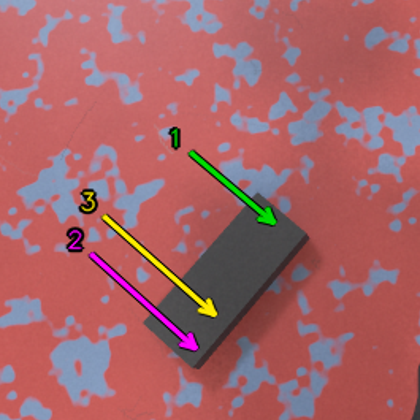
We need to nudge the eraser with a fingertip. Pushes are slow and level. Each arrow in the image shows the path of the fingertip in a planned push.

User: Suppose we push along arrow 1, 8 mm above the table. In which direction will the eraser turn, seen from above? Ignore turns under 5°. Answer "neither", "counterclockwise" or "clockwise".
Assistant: clockwise
